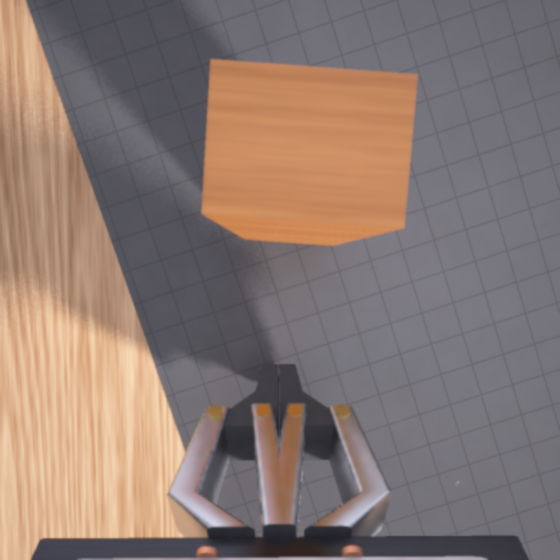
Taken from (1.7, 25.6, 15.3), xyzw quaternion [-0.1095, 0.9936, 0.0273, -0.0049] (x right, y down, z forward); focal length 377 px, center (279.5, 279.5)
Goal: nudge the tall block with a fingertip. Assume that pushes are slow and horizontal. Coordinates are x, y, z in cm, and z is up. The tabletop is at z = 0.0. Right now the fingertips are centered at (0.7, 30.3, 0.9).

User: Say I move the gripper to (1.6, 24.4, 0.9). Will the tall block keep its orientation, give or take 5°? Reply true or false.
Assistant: true

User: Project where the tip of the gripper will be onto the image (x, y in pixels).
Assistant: (290, 227)

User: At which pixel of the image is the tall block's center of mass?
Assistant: (296, 190)

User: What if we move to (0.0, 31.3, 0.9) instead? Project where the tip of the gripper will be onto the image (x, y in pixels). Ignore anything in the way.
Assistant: (289, 411)
